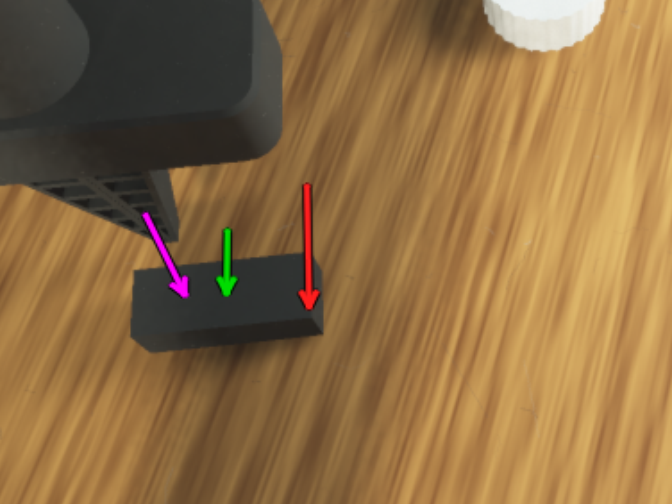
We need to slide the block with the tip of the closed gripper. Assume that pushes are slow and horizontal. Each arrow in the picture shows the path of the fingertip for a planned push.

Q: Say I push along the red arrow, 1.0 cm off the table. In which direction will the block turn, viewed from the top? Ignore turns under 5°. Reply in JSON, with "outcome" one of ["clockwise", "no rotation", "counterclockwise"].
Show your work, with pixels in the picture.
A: The push goes from (306, 185) to (309, 306).
In the picture, it goes mostly down.
The center of mass is at (229, 302).
The push's line passes right of the center of mass.
Pushing down, right of the center of mass, turns it clockwise.
Answer: {"outcome": "clockwise"}
